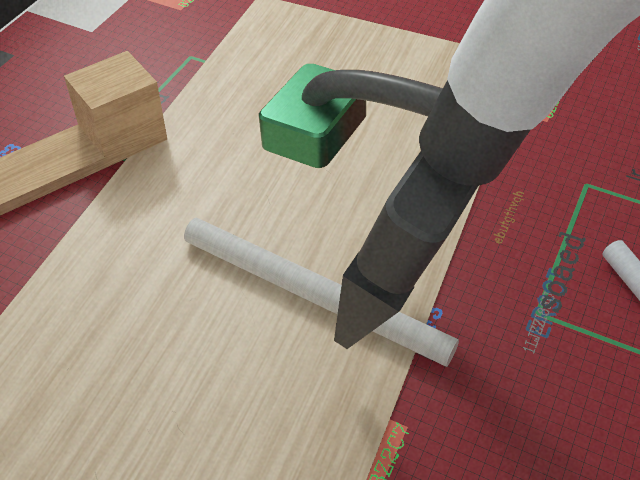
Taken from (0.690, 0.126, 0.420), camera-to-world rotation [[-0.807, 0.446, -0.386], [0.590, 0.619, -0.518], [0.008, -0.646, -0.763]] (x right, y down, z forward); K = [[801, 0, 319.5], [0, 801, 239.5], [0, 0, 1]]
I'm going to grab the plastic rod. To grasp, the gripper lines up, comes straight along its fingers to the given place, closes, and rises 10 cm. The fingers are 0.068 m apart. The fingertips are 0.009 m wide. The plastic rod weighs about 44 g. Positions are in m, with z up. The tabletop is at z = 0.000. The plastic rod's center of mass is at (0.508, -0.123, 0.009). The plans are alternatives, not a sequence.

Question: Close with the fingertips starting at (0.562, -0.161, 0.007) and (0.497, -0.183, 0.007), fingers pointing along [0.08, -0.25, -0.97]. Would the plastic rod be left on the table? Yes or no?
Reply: No

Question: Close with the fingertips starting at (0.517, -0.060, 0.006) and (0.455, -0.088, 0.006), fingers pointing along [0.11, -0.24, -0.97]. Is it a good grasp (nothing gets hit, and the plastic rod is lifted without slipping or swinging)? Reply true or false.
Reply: true

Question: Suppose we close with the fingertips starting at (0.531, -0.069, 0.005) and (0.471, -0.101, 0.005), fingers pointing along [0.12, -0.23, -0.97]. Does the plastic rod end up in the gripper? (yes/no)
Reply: yes

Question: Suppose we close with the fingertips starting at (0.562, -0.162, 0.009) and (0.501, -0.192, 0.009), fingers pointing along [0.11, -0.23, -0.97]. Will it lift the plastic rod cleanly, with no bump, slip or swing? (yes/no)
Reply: yes

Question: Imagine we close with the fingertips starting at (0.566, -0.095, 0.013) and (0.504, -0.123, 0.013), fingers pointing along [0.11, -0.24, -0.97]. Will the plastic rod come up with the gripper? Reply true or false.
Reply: false

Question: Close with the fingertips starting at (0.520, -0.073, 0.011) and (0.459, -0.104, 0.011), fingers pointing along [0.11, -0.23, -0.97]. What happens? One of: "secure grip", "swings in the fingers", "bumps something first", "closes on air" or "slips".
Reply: secure grip

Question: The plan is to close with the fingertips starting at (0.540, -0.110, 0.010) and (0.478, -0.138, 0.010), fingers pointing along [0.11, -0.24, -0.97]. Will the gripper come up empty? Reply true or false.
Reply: false
